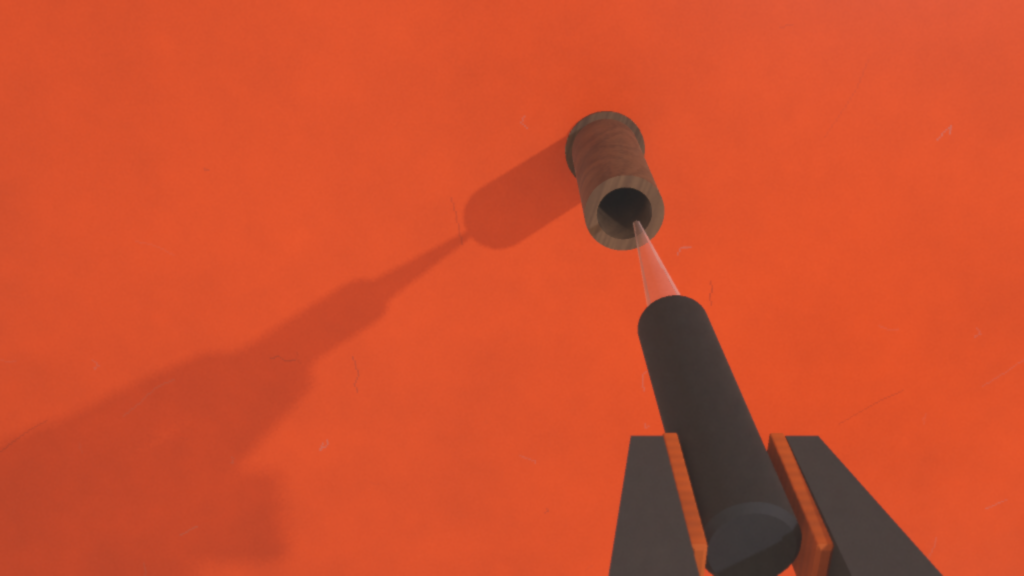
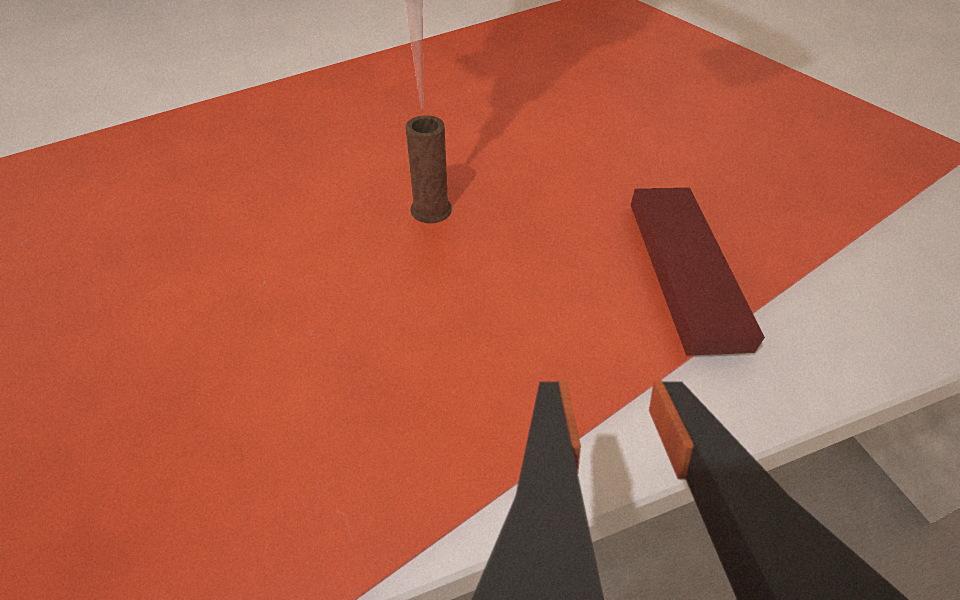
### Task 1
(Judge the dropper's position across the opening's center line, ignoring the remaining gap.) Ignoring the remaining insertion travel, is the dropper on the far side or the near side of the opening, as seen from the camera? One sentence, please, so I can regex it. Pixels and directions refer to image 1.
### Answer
It is on the near side.
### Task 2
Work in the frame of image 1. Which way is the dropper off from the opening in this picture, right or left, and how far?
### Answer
Right, 2.0 mm
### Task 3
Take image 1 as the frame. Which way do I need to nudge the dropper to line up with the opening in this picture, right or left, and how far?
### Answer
Left, 2.0 mm
